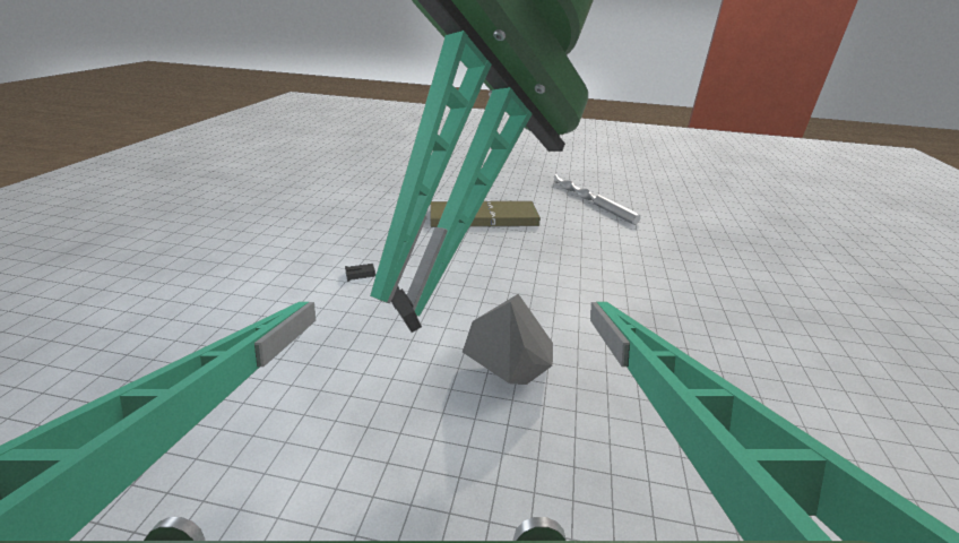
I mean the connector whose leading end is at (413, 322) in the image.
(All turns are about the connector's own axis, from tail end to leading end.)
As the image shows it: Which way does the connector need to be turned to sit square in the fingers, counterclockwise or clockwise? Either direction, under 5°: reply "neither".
counterclockwise
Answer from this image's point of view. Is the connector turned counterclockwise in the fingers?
no
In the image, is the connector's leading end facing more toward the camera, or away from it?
toward
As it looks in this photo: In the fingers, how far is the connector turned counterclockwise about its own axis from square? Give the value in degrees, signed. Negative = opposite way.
-30
